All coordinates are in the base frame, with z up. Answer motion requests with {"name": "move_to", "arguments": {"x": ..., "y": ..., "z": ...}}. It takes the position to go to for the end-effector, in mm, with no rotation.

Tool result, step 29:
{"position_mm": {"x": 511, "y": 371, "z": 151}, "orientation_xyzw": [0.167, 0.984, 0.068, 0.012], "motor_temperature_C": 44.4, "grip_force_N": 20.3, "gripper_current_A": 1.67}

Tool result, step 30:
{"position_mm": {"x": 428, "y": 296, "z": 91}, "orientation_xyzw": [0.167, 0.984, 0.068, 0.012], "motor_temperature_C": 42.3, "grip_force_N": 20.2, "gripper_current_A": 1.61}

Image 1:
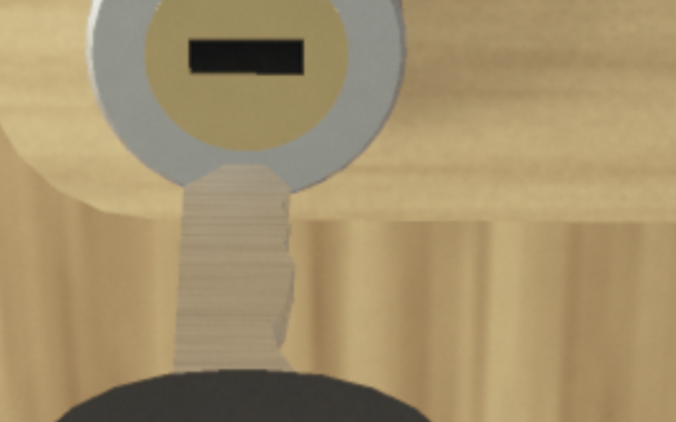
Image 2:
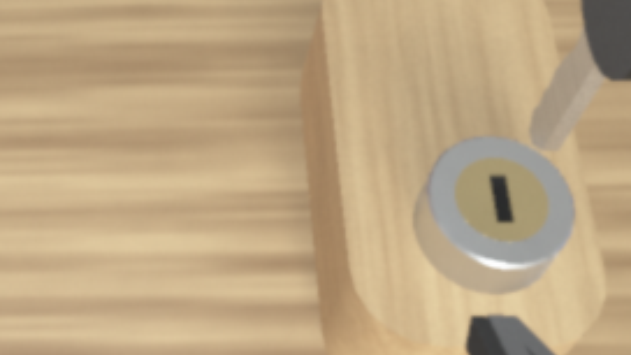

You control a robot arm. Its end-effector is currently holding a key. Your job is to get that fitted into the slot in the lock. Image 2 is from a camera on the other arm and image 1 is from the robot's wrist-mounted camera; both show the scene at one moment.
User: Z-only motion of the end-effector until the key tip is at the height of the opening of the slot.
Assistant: {"name": "move_to", "arguments": {"x": 428, "y": 296, "z": 73}}

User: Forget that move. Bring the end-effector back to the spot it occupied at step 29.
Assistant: {"name": "move_to", "arguments": {"x": 511, "y": 371, "z": 151}}

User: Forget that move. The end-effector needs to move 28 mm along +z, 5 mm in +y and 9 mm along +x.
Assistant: {"name": "move_to", "arguments": {"x": 437, "y": 301, "z": 119}}
